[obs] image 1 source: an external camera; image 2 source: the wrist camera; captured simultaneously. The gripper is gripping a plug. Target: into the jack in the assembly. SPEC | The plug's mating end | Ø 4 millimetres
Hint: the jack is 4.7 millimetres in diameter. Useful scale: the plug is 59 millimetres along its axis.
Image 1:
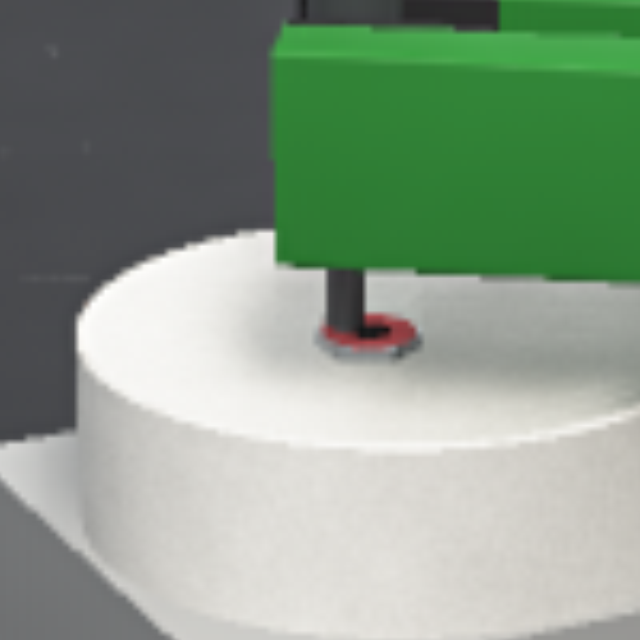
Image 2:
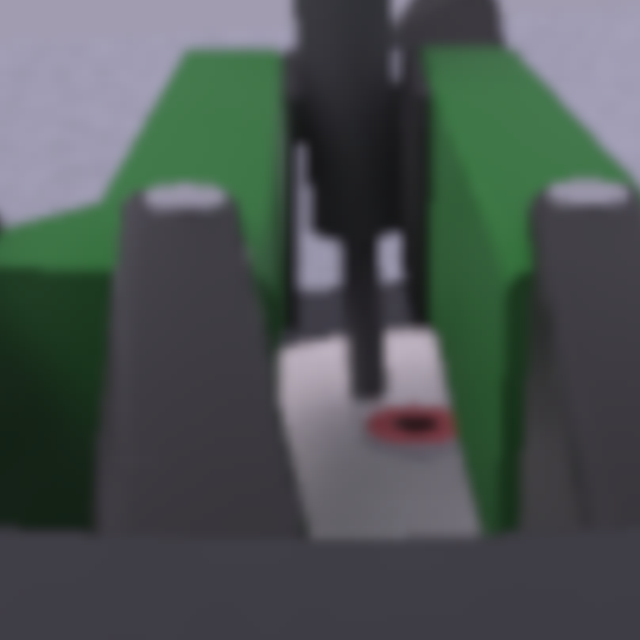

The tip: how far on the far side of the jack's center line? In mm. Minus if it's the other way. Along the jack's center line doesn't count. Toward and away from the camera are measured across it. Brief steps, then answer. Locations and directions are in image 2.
Image 2: tip at (369, 397), jack at (415, 424)
Image 1: tip at (344, 326), jack at (369, 331)
Let g be the gap along the axis, d the offset away from image 2's camera, and s the offset to the right in image 2
s ≈ -4.5 mm
In image 2 it looks 2.6 mm out along the axis: 0.91 g + 0.41 d + 0.01 s = 2.6
In image 1 it looks -2.5 mm across the axis (right is positive): -0.99 d + 0.16 s = -2.5
Solving: g = 2.1 mm, d = 1.8 mm
Answer: 1.8
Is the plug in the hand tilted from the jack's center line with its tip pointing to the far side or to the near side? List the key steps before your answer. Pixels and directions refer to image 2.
If it were straight, the plug would be seen about 67° from end-on
It's seen about 64° from end-on
Its top leans 67 - 64 = 3° to the near side, so its tip points to the far side
Answer: Far side
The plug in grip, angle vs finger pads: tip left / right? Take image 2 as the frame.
Right
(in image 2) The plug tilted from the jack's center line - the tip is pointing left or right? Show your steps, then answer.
Tip at (369, 397)
30 mm back along its center line: (349, 104)
If it were straight, that would be at (372, 100)
The difference has a component of 22.5 px left
At about 10.84 px/mm, that's 22.5 / 10.84 = 2.1 mm
Its top leans asin(2.1 / 30) = 4° that way, so its tip points right
Answer: Right
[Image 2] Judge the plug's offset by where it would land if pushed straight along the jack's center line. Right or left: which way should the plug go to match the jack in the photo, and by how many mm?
Right, 4.5 mm
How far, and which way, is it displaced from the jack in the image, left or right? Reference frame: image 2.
4.5 mm left
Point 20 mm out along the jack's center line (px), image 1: (369, 144)
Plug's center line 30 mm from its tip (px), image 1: (353, 48)
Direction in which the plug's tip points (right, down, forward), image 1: [-0.08, 0.90, 0.43]
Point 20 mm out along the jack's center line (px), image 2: (419, 229)
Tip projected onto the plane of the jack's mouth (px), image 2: (369, 416)
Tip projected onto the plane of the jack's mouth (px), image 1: (344, 345)
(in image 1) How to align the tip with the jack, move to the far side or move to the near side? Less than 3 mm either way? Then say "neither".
Far side
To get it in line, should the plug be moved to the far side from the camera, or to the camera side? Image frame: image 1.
To the far side from the camera, 4.1 mm.
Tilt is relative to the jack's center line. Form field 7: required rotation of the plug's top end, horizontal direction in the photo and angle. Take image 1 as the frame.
Left, 2°
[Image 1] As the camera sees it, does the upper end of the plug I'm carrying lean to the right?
Yes
